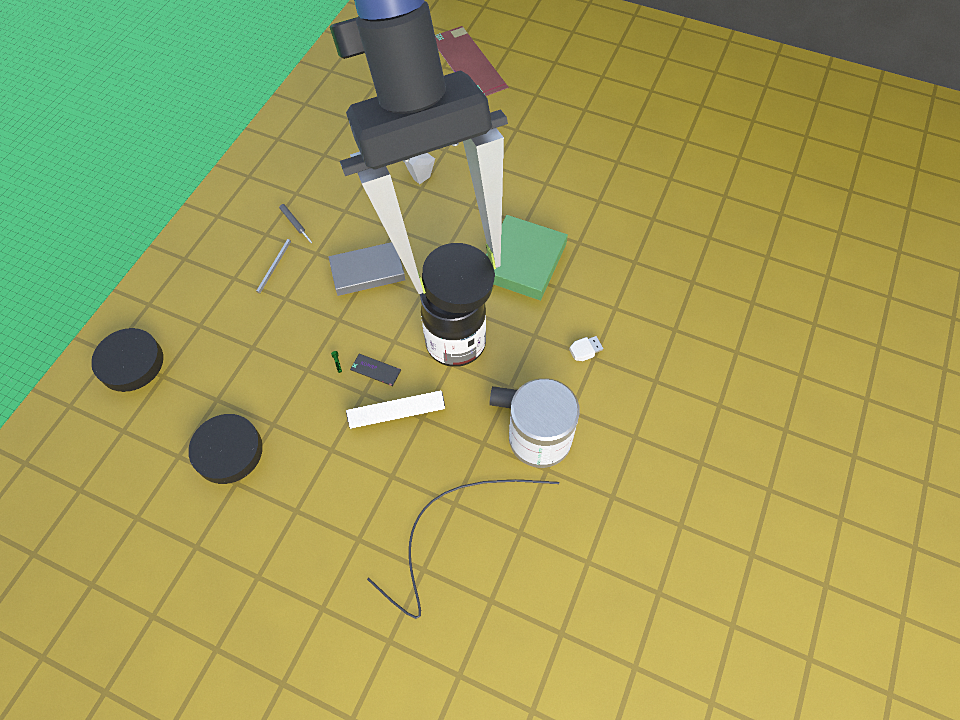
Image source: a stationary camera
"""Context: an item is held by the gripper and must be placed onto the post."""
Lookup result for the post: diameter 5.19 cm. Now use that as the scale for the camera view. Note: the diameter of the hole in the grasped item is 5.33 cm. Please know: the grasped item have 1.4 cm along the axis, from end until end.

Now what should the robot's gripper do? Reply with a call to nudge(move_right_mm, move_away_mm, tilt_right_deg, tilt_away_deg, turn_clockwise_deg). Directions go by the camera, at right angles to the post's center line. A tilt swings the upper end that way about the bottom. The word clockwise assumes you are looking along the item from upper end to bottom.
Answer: nudge(-5.0, -1.2, -6, 2, 0)
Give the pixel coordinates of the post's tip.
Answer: (451, 292)
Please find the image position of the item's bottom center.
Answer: (457, 282)
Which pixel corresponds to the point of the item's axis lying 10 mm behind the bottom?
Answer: (458, 275)
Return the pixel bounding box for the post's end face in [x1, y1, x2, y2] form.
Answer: [421, 267, 482, 318]
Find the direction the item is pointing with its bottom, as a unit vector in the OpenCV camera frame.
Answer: [-0.10, 0.44, 0.89]
